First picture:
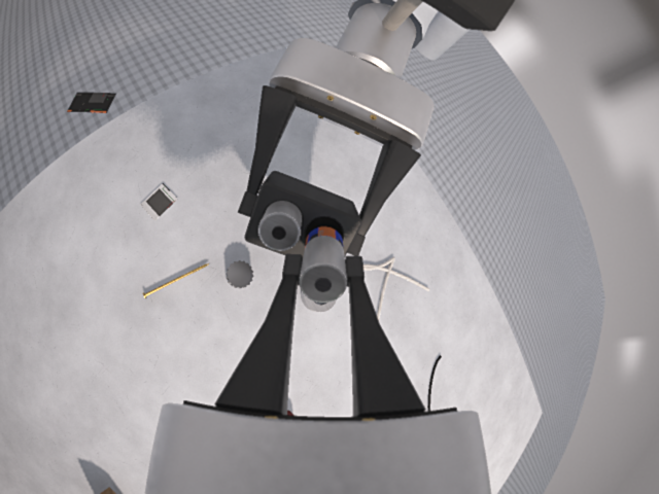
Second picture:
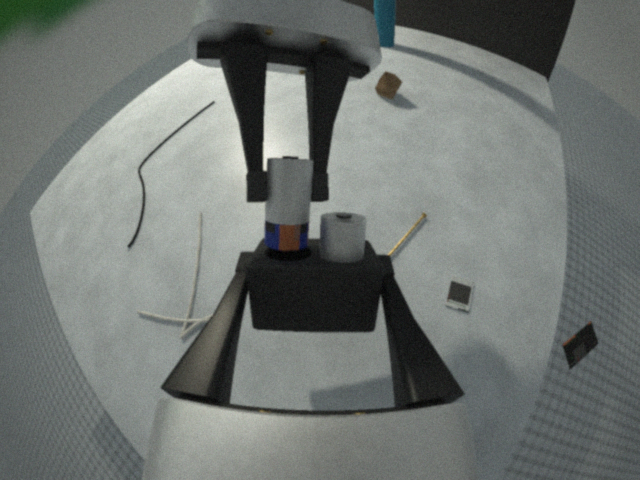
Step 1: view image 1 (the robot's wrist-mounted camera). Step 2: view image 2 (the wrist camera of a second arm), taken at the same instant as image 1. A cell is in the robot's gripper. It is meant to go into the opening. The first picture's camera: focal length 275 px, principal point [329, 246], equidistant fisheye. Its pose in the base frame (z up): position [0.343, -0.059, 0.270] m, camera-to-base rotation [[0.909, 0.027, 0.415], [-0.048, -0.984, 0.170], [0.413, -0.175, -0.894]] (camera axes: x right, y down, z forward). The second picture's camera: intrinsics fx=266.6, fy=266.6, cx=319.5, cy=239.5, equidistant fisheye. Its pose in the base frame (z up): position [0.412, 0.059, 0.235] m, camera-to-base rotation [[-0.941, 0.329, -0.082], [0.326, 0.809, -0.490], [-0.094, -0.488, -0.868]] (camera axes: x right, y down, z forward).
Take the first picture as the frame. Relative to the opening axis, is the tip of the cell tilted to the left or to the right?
Right

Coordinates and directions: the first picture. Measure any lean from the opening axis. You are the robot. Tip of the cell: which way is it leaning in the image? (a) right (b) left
a

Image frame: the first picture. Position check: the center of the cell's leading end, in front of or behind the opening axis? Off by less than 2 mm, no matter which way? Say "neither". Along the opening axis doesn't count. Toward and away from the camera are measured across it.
Behind

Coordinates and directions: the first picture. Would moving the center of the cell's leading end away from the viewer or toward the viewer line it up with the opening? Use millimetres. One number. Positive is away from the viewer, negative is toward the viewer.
-5.2

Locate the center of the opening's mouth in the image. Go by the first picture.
[324, 235]

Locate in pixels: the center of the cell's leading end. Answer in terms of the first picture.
[324, 243]

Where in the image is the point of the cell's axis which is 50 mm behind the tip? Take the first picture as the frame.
[323, 284]

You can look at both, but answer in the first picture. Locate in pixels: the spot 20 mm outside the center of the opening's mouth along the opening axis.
[325, 248]

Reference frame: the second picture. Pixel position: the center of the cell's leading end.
[286, 243]

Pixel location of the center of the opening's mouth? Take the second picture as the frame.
[288, 251]

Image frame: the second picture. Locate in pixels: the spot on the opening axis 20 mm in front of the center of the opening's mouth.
[288, 218]

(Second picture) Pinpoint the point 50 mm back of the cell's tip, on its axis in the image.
[290, 158]

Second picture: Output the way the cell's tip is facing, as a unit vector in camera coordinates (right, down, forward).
[-0.07, 0.95, 0.31]

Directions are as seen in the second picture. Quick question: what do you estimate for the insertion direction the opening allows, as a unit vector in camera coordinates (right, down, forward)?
[-0.03, 0.95, 0.32]

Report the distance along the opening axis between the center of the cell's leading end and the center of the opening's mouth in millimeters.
3.2 mm

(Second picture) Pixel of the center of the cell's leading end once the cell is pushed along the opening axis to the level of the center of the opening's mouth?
[286, 248]

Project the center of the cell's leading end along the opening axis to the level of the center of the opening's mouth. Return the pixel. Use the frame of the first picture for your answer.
[324, 241]

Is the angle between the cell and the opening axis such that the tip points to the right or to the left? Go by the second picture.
Left

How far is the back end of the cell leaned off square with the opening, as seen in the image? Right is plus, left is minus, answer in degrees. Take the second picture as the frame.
2.6°
